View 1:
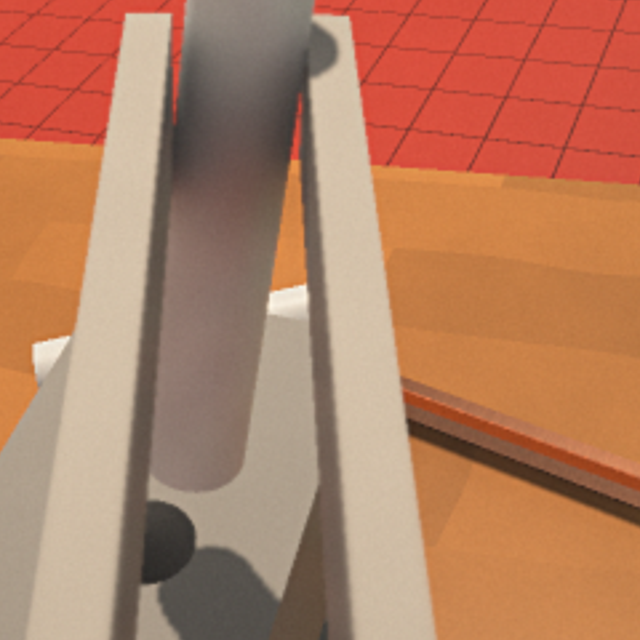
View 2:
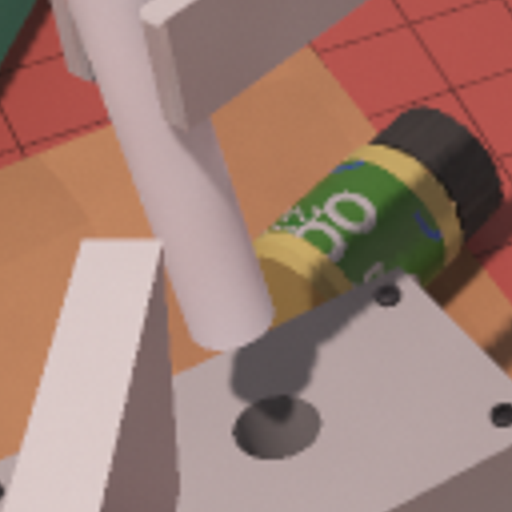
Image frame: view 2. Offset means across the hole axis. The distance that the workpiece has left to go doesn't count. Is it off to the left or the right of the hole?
left

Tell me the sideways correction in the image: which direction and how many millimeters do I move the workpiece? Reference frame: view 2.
Right, 3 mm

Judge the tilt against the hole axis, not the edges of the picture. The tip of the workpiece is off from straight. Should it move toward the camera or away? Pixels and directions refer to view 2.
away

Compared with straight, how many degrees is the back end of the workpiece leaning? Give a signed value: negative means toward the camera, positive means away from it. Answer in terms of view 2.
+3°

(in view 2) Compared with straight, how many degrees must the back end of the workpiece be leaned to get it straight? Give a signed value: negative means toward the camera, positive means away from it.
-3°

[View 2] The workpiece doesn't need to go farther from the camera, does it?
No, it doesn't.

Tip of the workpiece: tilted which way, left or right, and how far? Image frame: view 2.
6° to the right

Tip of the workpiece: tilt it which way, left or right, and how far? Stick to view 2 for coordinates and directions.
6° to the left

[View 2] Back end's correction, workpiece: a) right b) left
a
